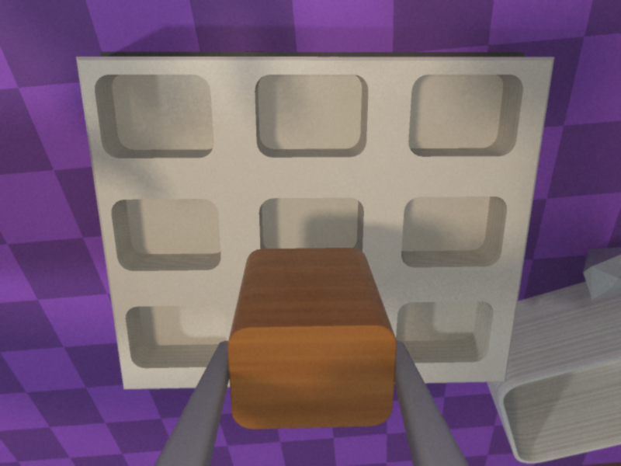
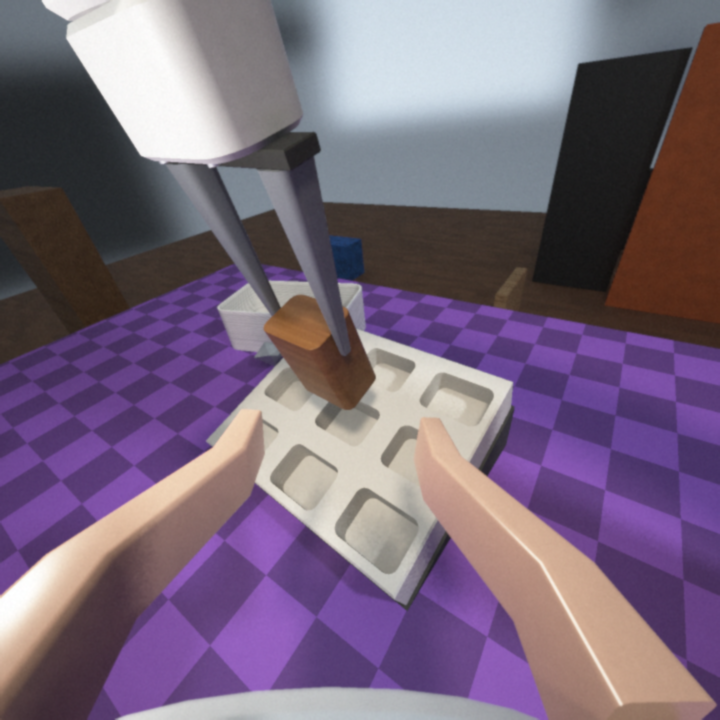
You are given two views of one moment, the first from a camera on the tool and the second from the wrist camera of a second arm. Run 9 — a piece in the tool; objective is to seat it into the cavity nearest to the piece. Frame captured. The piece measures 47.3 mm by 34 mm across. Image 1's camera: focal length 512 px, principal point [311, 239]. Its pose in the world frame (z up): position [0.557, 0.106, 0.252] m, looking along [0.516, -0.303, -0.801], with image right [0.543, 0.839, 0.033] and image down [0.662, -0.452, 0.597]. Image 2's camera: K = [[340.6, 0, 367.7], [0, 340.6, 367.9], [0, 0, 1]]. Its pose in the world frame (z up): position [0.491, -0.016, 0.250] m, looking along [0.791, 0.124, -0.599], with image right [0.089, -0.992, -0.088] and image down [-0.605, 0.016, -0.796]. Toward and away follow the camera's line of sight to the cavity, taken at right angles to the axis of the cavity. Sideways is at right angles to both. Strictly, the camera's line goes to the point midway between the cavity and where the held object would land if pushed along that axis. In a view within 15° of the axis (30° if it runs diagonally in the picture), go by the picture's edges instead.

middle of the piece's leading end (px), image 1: [306, 287]
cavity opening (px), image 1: [311, 234]
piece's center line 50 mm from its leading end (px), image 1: [311, 356]
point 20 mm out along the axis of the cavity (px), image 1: [313, 249]
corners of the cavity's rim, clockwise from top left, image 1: [258, 198], [364, 197], [361, 268], [260, 269]
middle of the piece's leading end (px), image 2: [339, 381]
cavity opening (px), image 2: [346, 417]
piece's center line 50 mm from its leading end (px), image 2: [312, 333]
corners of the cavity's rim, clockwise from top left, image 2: [337, 390], [383, 412], [356, 449], [311, 422]
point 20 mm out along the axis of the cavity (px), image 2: [338, 404]
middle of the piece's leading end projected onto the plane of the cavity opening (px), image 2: [356, 410]
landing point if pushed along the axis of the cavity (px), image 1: [304, 252]

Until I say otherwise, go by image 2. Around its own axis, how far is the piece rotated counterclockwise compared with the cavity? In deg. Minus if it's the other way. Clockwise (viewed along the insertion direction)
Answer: 0

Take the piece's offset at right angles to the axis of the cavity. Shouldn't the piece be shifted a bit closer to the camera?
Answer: Yes

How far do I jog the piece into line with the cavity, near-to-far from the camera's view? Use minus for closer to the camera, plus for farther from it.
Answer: -0.9 mm
